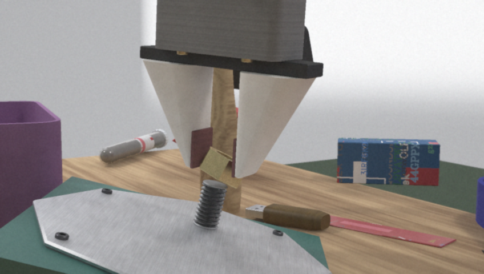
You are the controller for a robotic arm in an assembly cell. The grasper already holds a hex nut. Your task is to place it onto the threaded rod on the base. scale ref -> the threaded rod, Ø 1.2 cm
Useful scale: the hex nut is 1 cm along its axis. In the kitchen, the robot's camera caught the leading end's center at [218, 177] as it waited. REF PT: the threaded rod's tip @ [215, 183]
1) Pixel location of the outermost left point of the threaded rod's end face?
[203, 180]
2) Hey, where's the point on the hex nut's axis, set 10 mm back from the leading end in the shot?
[228, 157]
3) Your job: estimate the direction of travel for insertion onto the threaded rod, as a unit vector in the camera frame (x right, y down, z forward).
[-0.24, 0.96, 0.14]
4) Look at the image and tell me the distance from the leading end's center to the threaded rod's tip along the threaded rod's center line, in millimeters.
3.0 mm
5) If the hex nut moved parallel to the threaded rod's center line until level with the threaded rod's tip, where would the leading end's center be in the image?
[216, 183]
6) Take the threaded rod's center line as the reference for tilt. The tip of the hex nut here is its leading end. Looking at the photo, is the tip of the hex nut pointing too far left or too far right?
It's pointing too far left.
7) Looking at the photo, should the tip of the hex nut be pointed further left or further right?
It should be pointed further right.
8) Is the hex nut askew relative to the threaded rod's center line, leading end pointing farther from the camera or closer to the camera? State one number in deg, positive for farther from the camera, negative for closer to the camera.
-5
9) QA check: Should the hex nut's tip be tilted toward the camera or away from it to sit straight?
The tip should be tilted 5° away from the camera.
